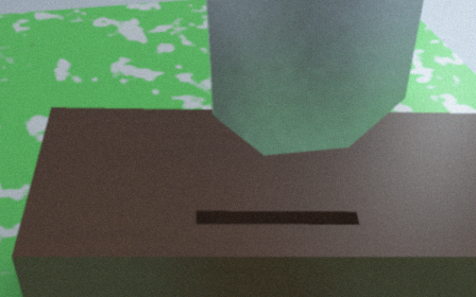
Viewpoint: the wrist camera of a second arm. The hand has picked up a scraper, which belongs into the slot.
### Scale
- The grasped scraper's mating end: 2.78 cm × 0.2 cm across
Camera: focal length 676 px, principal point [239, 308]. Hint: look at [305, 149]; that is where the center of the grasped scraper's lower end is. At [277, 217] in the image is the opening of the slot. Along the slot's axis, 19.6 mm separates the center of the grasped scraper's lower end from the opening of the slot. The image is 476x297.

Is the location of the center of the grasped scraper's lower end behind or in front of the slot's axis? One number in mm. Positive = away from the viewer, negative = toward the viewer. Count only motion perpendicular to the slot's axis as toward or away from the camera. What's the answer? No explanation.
-7
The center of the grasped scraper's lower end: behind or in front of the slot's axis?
In front
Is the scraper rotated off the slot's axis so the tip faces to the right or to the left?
Right
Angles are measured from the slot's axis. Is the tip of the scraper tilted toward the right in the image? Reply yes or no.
yes
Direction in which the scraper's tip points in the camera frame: [0.02, 0.65, 0.76]
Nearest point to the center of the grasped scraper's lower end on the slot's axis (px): [288, 122]
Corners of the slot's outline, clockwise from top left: [195, 210], [356, 211], [359, 224], [195, 224]
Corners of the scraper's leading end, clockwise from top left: [263, 151], [347, 143], [348, 147], [264, 155]
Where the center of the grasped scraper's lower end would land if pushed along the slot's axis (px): [292, 244]
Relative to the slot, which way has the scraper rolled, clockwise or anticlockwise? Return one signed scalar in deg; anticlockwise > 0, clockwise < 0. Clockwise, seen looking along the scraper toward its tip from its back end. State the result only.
5
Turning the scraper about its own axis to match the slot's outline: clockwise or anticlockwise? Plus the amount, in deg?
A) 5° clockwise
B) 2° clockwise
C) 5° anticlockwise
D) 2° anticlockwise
A
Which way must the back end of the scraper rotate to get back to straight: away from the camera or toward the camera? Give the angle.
Away from the camera, 2°
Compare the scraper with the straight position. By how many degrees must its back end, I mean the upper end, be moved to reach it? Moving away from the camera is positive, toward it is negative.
+2°
